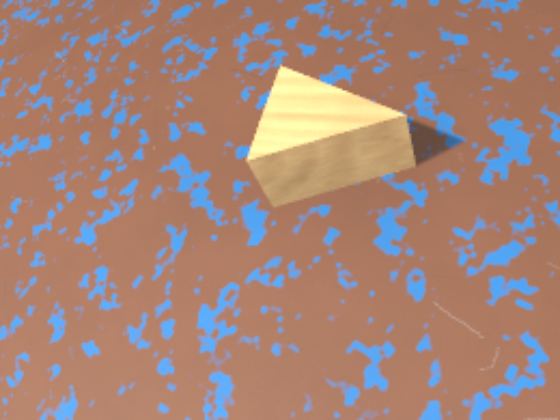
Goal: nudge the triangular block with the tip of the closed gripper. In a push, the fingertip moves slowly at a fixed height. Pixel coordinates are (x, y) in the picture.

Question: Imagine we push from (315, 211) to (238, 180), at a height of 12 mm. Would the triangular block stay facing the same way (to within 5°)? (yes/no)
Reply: no
